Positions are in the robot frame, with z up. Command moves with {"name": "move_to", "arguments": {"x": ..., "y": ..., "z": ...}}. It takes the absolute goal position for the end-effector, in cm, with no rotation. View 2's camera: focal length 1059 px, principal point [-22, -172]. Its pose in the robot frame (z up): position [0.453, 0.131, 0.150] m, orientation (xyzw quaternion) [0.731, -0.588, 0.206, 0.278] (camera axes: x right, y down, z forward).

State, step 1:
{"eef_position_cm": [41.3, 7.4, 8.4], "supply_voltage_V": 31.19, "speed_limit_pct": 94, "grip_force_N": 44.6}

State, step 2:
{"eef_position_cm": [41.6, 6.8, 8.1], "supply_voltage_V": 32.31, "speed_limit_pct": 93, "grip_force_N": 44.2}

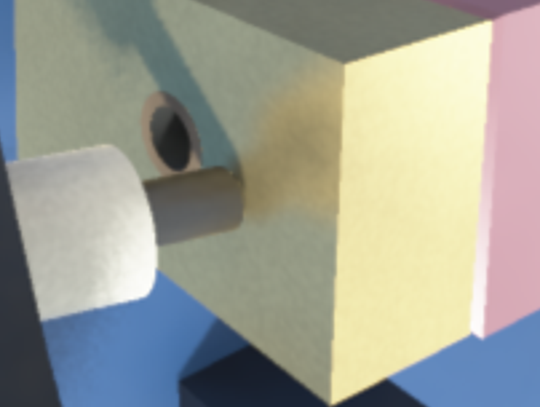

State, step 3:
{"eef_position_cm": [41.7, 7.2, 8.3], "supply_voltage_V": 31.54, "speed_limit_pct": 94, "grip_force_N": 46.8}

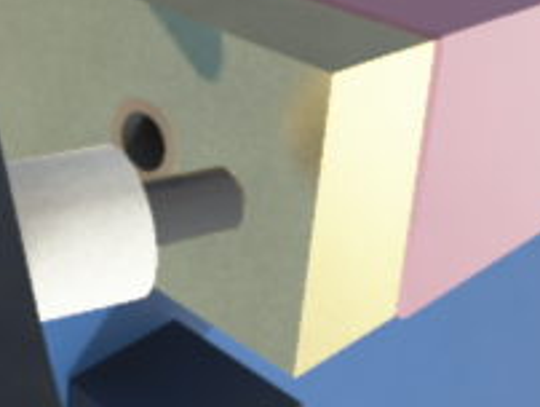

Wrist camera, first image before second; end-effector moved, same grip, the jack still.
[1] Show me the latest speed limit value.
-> 94%
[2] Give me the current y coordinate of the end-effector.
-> 7.2 cm
